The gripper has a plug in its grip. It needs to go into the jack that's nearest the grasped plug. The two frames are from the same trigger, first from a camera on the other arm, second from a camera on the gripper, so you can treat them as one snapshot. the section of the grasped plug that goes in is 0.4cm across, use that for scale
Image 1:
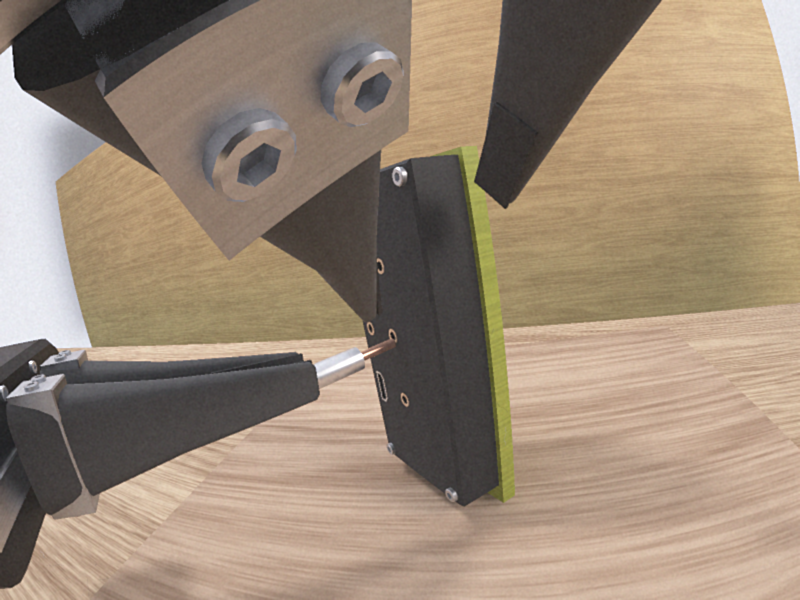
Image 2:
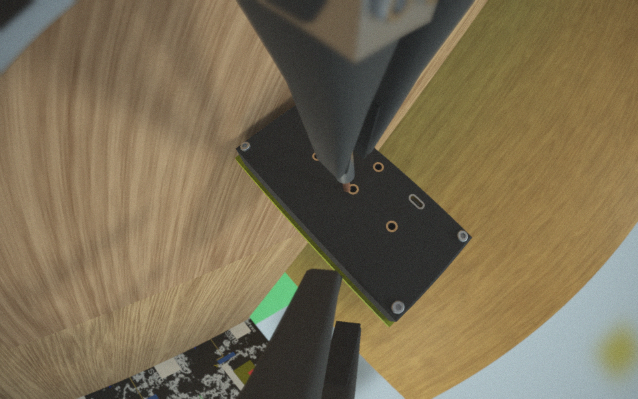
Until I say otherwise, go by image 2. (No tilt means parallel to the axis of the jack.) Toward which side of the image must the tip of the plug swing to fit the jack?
Left

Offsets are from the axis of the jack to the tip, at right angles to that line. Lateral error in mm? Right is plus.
-3 mm

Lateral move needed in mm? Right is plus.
3 mm

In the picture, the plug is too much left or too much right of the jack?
Too much left

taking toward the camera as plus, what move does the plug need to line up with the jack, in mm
-1 mm

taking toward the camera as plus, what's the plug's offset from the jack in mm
+1 mm
